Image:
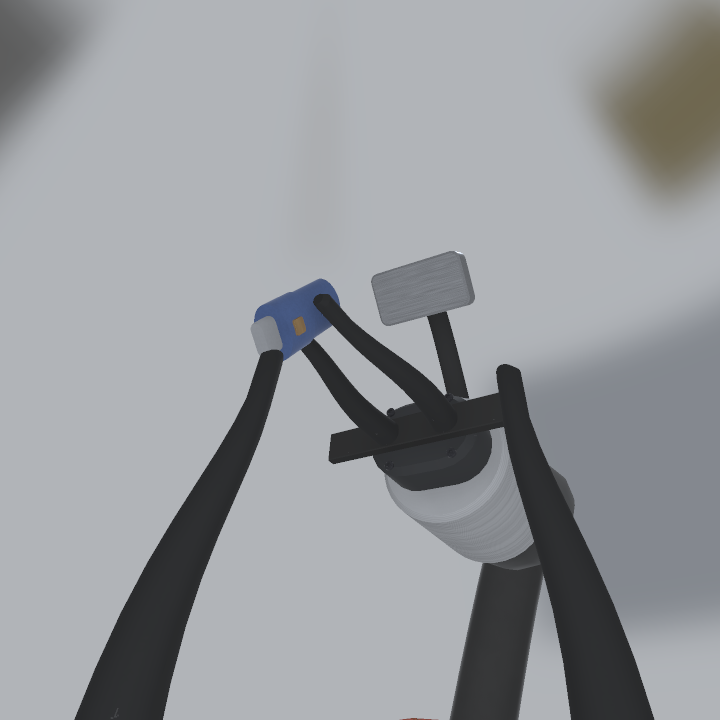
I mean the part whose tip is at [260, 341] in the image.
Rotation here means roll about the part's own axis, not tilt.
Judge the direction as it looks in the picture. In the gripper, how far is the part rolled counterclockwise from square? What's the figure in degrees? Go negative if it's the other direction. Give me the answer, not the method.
-10
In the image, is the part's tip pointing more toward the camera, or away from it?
toward
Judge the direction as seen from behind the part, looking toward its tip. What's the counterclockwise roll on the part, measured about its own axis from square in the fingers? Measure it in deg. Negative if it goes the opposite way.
10
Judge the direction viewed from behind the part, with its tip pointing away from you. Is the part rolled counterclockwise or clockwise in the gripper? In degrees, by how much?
counterclockwise, 10 deg
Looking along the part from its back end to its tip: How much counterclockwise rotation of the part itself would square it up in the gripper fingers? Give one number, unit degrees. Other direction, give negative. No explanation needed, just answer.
-10
